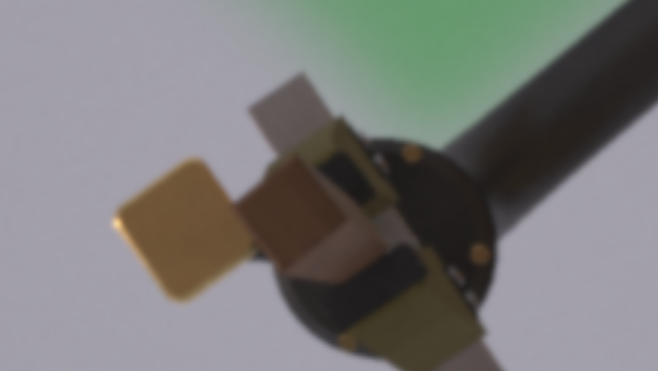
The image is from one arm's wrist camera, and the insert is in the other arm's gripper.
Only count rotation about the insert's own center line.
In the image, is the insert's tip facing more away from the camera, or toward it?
Toward

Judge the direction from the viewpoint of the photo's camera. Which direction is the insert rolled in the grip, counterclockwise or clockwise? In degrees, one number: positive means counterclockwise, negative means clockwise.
5

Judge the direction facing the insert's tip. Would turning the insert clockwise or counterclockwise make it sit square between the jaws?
Clockwise

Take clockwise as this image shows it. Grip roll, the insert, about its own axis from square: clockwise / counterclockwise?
Counterclockwise
